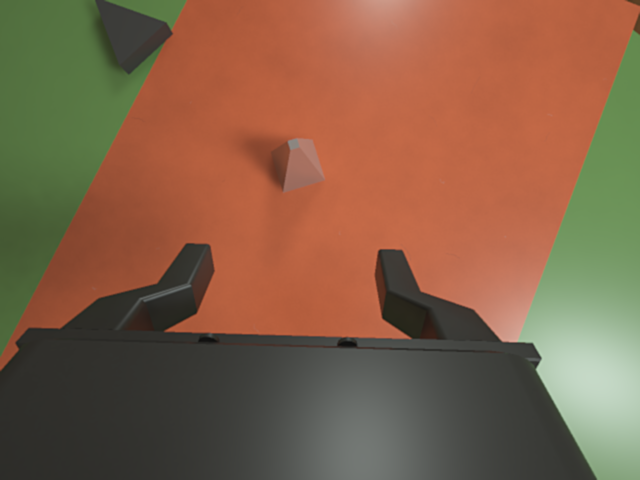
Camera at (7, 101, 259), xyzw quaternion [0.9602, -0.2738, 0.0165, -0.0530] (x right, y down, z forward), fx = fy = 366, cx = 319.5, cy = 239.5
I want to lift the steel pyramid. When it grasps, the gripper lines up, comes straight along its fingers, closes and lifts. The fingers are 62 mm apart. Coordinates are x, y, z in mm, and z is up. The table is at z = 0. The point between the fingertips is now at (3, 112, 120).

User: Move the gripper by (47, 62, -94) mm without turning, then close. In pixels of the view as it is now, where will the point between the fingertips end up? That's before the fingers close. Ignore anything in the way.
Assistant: (315, 151)

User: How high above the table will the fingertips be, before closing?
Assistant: 27 mm

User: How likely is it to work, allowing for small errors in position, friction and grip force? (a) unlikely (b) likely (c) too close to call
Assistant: b

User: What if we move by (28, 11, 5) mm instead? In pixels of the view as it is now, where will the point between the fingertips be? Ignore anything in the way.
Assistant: (341, 197)

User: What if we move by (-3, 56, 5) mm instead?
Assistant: (208, 139)
